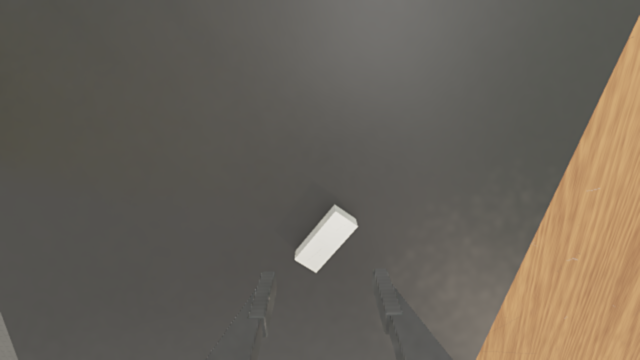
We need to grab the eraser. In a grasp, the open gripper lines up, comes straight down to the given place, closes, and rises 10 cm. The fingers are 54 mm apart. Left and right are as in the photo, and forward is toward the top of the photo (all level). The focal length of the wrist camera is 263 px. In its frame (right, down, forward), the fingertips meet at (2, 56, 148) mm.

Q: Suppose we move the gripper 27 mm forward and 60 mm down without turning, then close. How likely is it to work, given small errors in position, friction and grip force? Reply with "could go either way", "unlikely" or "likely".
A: unlikely

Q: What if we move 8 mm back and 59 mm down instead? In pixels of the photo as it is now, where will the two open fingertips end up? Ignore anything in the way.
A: (288, 235) and (357, 233)

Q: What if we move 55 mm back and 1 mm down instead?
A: (281, 348) and (366, 346)

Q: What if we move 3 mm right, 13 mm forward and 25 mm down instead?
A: (285, 235) and (370, 233)

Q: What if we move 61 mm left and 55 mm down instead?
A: (206, 229) and (277, 227)

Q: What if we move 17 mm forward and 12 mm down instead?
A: (277, 242) and (370, 240)

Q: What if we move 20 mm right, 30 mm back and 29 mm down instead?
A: (313, 285) and (390, 283)

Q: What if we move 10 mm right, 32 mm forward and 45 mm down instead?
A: (298, 196) and (377, 193)
